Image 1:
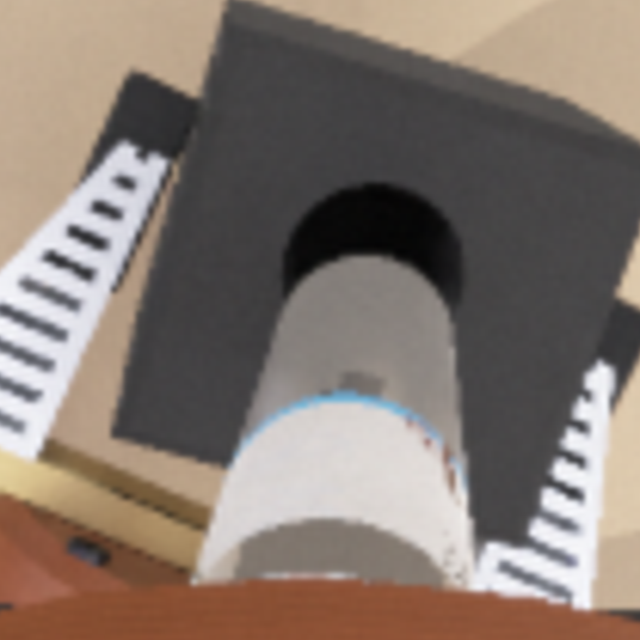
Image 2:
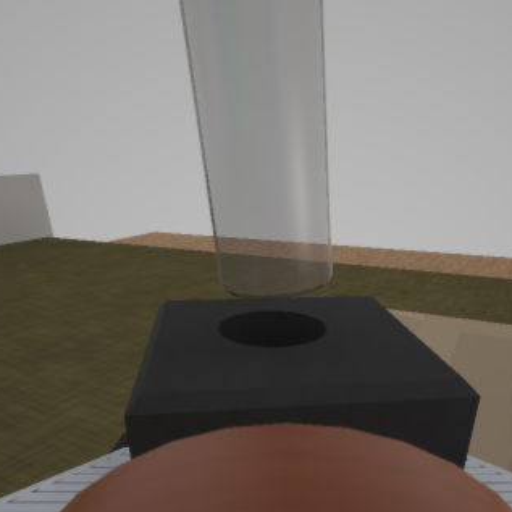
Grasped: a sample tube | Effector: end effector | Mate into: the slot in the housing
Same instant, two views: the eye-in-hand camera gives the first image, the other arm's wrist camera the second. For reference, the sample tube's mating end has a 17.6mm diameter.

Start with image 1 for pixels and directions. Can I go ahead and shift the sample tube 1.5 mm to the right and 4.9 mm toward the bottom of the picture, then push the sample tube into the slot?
No. That move goes the wrong way. Tilt the sample tube's rear end 6° to the right, pivoting on its tip. Shift the sample tube 1.5 mm to the right and 4.9 mm toward the top of the picture. Then guide it straight in.
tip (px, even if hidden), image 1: [365, 339]
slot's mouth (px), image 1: [373, 274]
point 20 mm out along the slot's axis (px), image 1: [390, 316]
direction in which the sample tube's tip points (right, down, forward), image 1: [0.06, -0.29, 0.95]
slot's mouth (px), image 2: [272, 327]
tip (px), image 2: [276, 283]
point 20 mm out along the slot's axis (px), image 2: [273, 206]
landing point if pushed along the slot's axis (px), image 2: [276, 337]
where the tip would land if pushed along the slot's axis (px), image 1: [358, 319]
